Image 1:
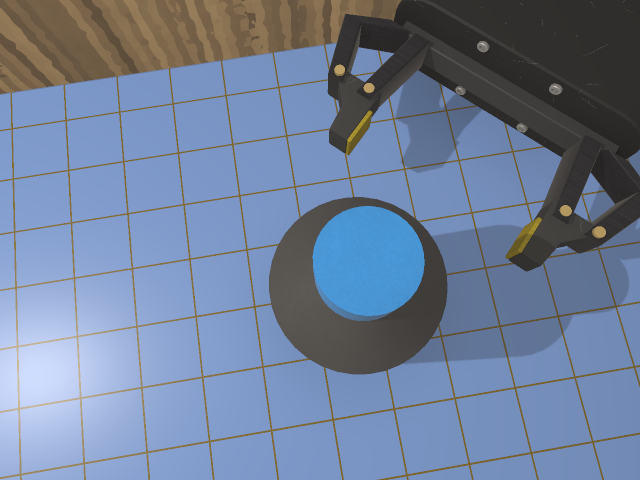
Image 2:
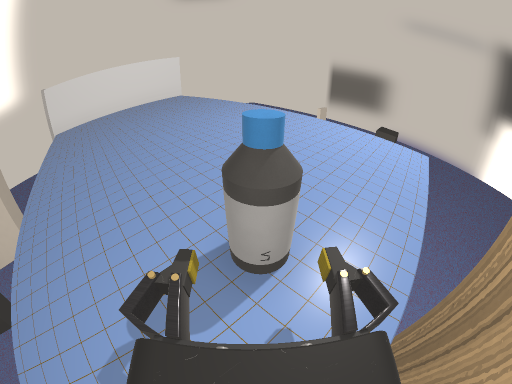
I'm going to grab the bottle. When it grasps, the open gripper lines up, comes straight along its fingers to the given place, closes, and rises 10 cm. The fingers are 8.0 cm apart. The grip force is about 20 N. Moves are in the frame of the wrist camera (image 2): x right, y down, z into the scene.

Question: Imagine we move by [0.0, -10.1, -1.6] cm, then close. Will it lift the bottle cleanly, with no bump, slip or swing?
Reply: No

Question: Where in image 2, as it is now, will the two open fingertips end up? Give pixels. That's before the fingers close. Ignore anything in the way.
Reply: [193, 93] and [325, 94]

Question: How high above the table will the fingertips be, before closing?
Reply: 14.6 cm
